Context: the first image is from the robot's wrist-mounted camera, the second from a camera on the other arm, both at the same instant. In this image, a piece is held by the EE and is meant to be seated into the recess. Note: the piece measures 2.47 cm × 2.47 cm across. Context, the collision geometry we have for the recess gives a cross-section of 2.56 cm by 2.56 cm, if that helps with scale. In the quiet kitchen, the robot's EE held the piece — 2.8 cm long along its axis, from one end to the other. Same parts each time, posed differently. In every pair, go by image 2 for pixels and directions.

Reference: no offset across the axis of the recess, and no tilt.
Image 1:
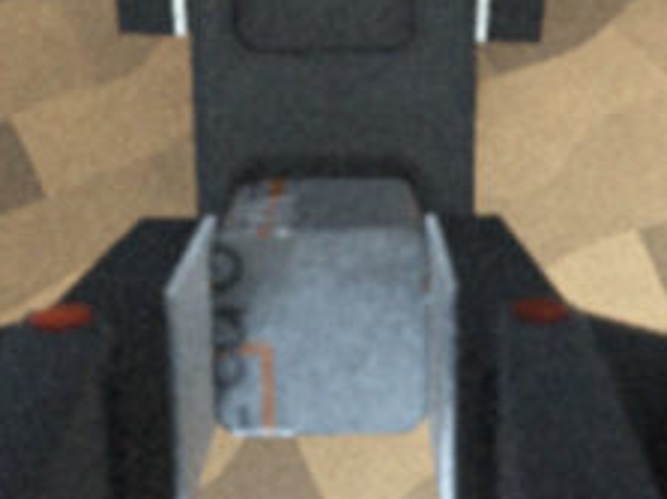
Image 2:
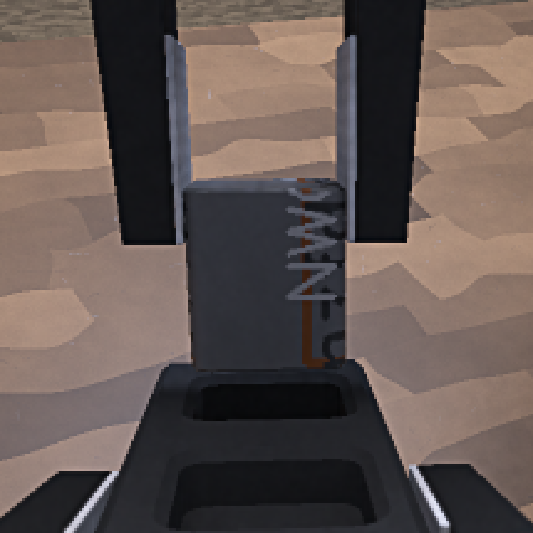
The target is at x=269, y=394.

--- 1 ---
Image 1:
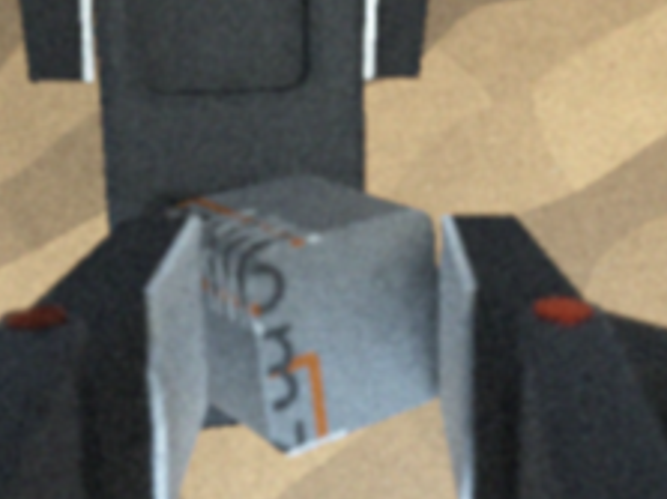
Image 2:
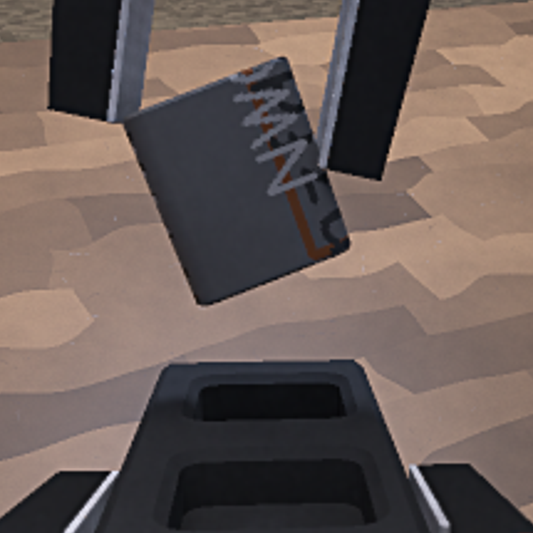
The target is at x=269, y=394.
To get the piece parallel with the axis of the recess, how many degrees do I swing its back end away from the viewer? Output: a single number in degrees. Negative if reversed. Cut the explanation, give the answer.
1
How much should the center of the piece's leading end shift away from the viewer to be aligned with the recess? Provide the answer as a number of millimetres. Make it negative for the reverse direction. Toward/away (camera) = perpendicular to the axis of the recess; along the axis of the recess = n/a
7
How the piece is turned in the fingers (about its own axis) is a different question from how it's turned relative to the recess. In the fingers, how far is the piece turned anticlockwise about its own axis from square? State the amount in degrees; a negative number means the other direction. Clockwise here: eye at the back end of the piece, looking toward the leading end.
6
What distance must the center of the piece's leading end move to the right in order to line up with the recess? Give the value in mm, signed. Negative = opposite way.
0
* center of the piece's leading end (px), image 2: x=269, y=269
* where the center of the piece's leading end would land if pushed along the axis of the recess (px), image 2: x=272, y=405
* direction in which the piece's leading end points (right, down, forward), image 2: [0.34, 0.88, 0.35]

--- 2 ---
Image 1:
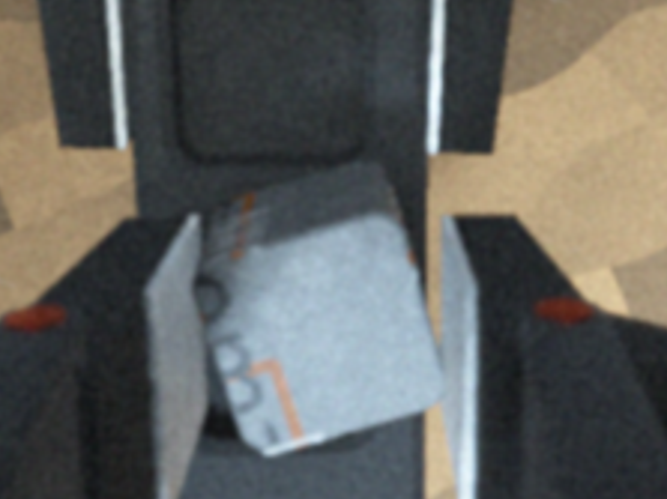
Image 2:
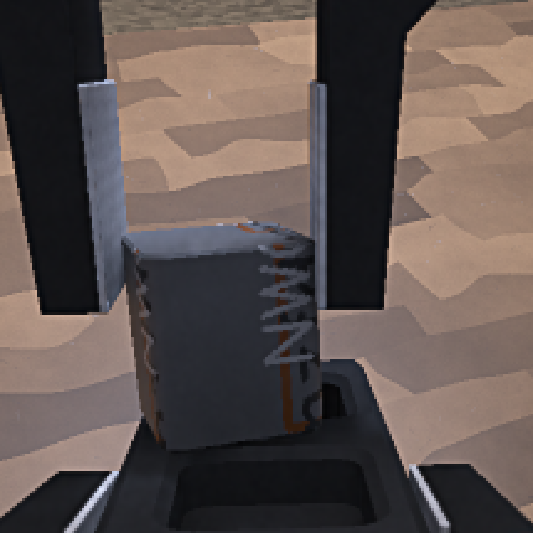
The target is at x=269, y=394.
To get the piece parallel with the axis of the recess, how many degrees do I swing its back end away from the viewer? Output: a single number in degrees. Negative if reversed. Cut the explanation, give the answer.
2
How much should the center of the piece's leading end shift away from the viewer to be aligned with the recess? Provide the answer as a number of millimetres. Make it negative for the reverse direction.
15
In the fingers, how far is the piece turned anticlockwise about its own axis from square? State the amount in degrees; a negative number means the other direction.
16
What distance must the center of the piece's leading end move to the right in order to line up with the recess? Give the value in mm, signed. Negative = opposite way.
7
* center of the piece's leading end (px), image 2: x=228, y=417
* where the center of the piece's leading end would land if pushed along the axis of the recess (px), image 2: x=228, y=422
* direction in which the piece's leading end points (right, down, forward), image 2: [0.03, 0.93, 0.37]

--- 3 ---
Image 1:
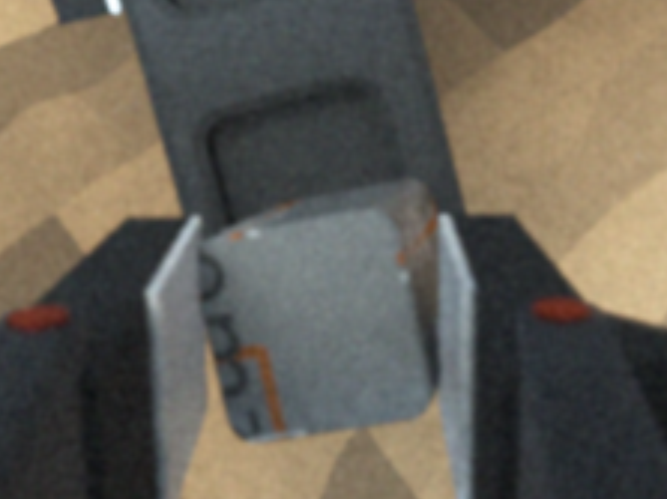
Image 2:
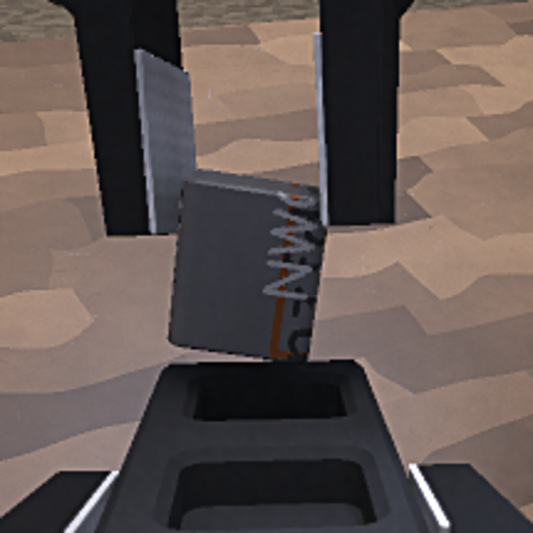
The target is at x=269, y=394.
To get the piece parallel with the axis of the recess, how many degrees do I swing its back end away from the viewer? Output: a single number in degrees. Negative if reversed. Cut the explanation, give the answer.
1
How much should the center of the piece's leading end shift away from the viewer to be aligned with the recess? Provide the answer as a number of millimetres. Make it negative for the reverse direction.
-13
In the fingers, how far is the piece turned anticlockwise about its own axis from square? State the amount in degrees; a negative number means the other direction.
12
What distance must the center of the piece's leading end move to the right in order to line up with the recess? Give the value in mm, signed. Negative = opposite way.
5
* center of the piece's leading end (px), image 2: x=241, y=339
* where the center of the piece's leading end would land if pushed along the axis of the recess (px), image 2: x=242, y=375
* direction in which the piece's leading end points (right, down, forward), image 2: [-0.15, 0.93, 0.34]
